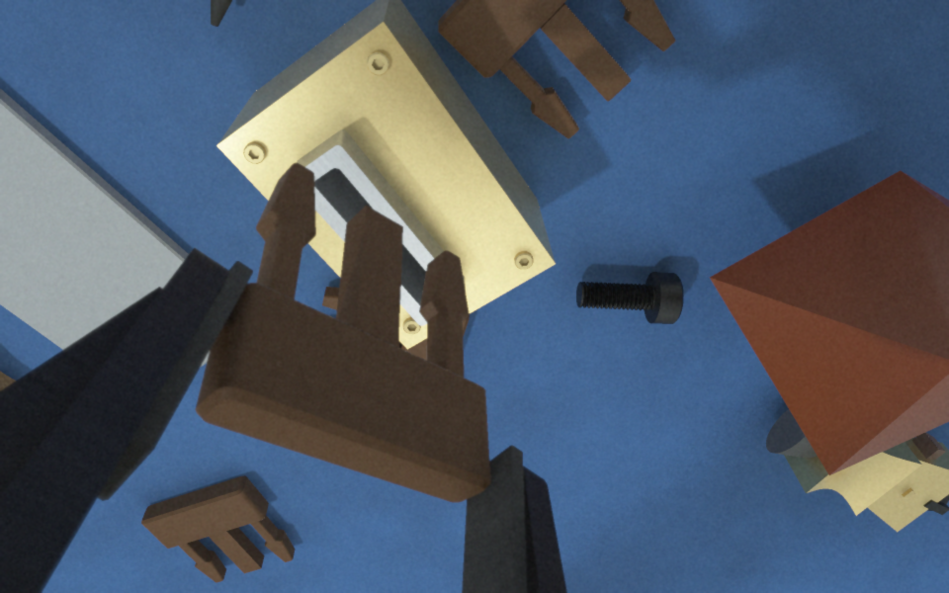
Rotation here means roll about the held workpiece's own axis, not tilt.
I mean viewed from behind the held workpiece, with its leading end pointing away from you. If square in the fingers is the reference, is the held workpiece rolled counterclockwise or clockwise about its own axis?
Clockwise
